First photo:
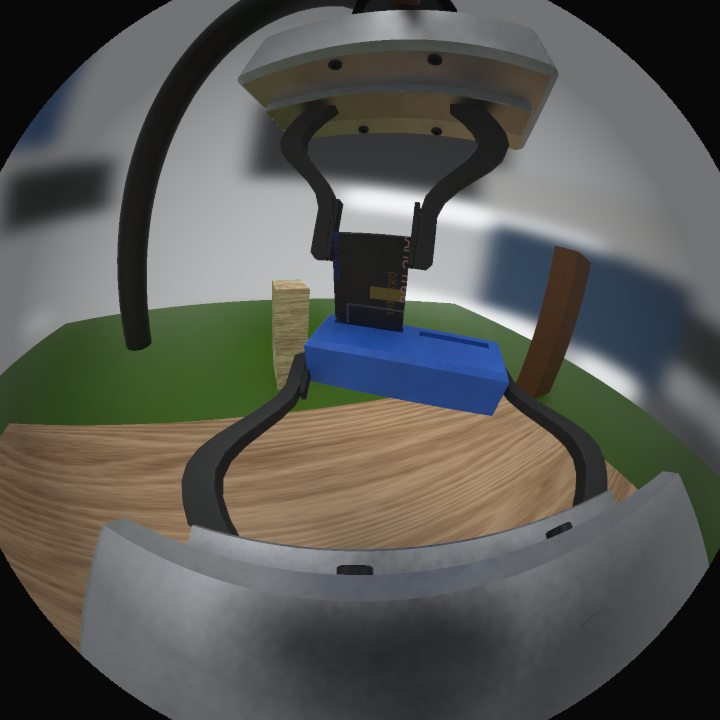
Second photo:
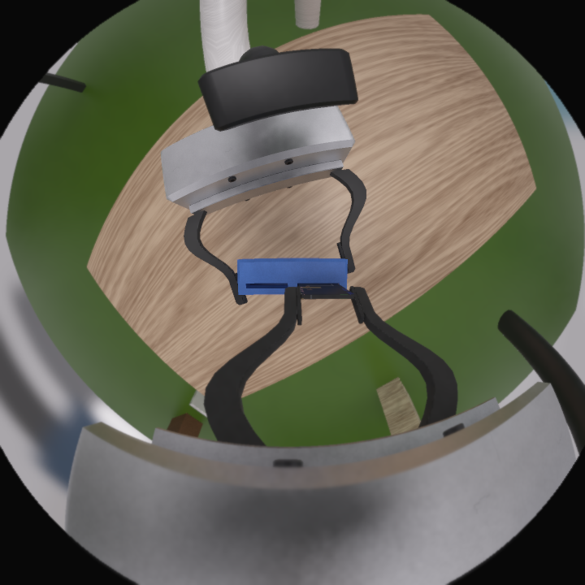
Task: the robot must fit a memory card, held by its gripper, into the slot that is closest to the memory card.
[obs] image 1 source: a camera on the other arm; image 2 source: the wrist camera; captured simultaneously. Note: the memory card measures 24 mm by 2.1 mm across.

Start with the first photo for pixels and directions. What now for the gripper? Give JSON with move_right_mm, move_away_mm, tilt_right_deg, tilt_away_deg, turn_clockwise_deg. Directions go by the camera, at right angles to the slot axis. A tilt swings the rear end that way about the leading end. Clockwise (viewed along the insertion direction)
{"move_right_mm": 0.0, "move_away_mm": 0.0, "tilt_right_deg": 0, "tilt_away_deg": 0, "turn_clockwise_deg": 0}

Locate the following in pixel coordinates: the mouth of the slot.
(368, 325)

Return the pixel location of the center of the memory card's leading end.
(368, 324)

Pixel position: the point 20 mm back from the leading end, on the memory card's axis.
(369, 270)

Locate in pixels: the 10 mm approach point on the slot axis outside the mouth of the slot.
(369, 299)

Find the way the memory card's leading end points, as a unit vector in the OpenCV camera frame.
[-0.01, 0.79, 0.61]

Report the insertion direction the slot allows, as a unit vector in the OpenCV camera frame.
[-0.01, 0.79, 0.61]

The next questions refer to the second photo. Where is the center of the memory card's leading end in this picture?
(318, 285)

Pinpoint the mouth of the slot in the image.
(318, 285)

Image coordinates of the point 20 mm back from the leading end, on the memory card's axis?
(324, 291)

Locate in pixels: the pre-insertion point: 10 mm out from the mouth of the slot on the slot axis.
(321, 288)

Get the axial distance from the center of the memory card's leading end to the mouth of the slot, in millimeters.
0.1

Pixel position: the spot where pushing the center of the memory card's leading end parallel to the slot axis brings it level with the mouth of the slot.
(318, 285)

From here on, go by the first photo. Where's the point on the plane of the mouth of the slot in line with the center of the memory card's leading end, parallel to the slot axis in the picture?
(368, 325)
